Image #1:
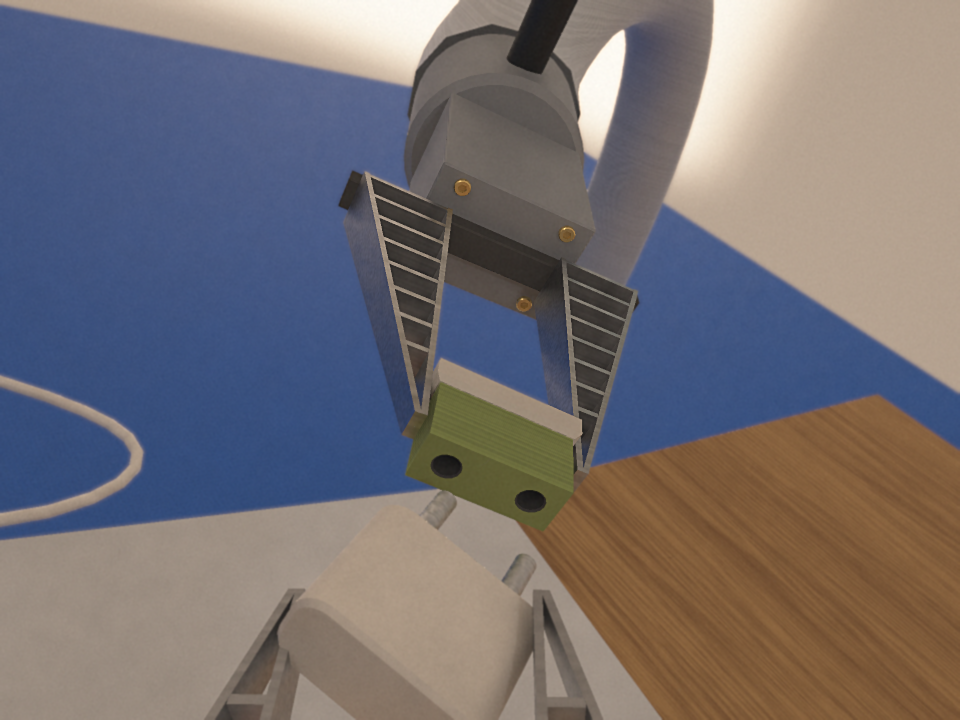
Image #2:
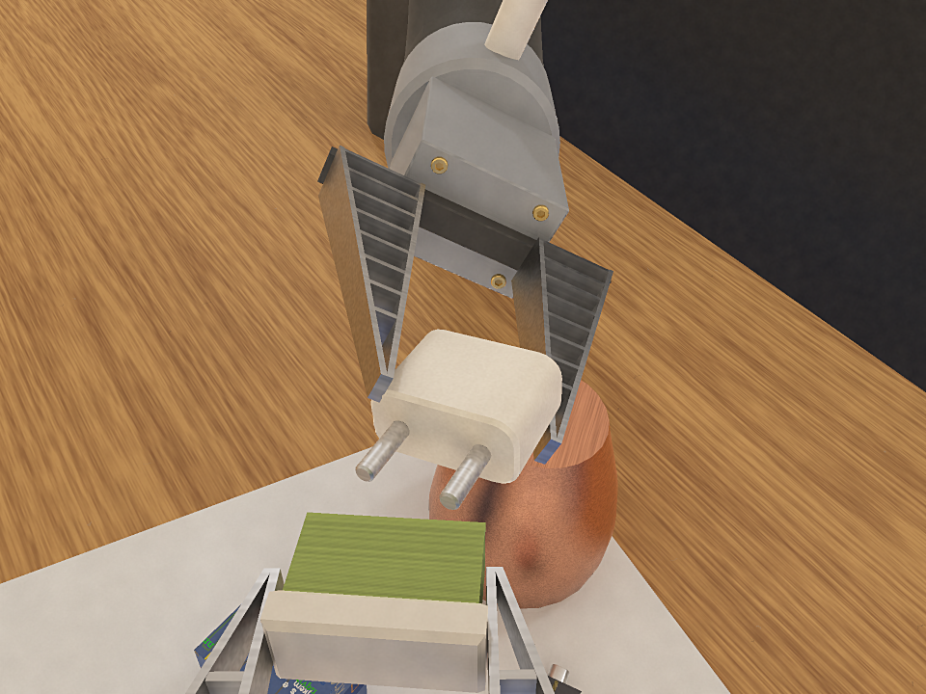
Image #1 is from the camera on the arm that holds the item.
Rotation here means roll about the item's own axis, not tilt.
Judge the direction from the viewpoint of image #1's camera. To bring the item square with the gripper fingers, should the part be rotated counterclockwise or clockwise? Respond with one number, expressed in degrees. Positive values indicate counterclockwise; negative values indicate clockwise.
+31
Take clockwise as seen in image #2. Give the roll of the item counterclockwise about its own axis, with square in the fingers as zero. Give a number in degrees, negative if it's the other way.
+31
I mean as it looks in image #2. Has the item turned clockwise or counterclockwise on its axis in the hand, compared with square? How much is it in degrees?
31 degrees counterclockwise
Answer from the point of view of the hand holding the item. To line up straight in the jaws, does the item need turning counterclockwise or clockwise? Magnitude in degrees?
31 degrees counterclockwise
